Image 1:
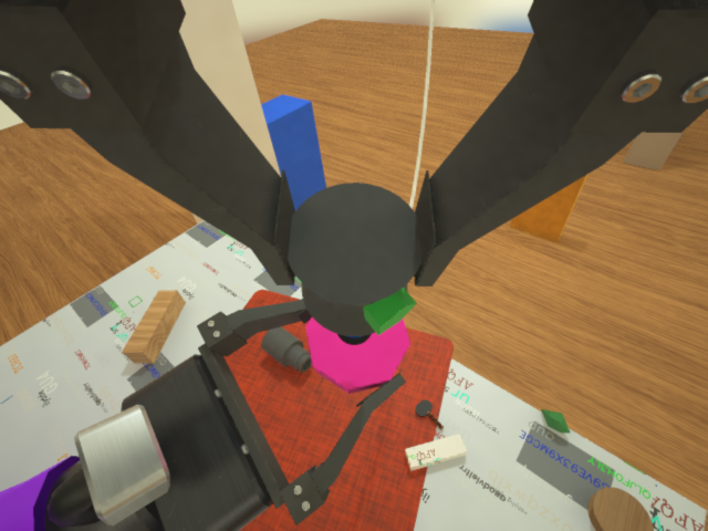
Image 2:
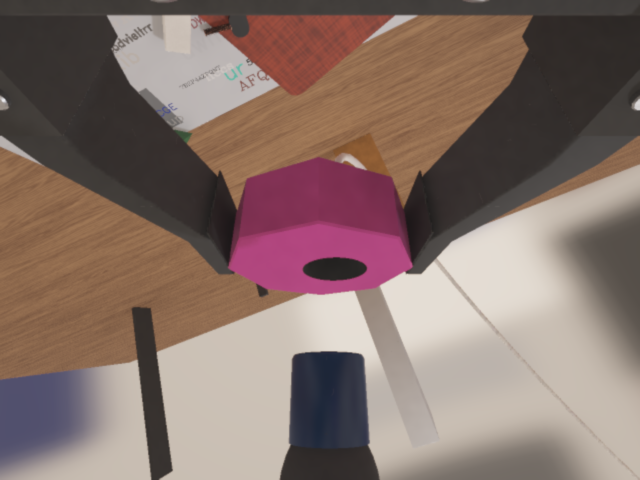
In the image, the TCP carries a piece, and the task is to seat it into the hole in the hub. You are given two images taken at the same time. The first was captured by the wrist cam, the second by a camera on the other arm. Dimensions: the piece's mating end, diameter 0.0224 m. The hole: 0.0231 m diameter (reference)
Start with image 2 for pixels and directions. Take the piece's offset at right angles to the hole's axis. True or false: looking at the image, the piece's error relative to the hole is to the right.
False

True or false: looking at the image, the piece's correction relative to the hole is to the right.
True

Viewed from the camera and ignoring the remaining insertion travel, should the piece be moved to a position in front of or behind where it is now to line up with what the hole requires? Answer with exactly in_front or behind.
behind

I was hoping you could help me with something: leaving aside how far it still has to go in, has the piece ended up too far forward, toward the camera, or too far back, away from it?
forward

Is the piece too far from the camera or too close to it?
Too close to the camera, by 2.1 mm.
